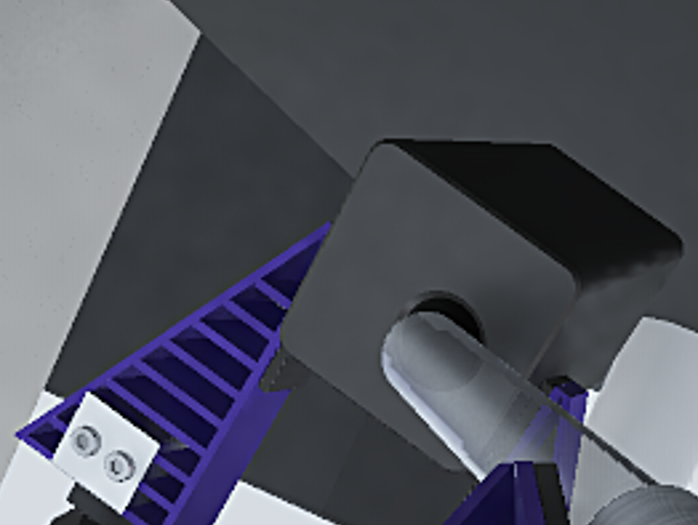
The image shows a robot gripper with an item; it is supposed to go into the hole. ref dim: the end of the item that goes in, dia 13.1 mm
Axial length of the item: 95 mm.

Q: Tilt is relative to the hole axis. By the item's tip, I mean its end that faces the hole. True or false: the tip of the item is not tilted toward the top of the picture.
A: False
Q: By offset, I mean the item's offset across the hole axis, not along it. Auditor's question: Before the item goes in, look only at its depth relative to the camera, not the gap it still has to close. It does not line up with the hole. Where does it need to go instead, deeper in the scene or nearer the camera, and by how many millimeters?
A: Deeper in the scene, 2.4 mm
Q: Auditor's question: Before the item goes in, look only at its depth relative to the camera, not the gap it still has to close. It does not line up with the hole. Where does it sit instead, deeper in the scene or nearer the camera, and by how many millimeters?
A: Nearer the camera, 2.4 mm
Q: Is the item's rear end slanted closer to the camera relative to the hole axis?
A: yes
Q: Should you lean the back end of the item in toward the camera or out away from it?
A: away
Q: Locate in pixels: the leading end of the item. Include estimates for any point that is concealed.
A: [422, 353]
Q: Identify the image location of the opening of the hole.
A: [438, 341]
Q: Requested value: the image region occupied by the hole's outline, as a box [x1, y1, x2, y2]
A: [399, 297, 479, 384]
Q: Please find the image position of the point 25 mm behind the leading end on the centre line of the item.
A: [471, 399]
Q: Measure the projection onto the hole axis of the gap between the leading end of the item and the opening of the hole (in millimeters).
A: 13.6
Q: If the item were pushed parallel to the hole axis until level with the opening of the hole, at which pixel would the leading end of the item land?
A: [453, 342]
